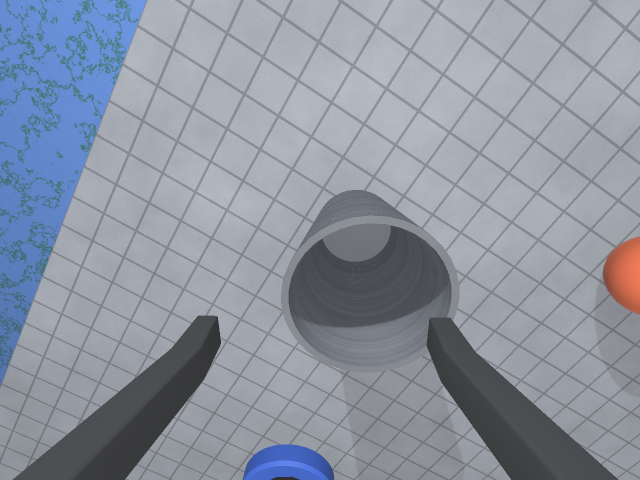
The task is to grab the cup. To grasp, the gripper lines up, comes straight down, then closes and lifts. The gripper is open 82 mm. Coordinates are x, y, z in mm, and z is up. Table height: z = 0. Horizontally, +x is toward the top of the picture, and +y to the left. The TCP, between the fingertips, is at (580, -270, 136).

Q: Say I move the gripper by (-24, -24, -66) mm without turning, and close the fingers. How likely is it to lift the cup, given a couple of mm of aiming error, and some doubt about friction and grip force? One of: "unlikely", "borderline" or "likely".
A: borderline

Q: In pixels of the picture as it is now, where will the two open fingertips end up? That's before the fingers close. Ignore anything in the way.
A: (297, 300) and (437, 301)

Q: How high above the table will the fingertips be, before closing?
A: 70 mm

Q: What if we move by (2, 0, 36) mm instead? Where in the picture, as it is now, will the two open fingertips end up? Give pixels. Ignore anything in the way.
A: (183, 394) and (459, 398)

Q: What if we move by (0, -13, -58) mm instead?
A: (273, 269) and (424, 270)
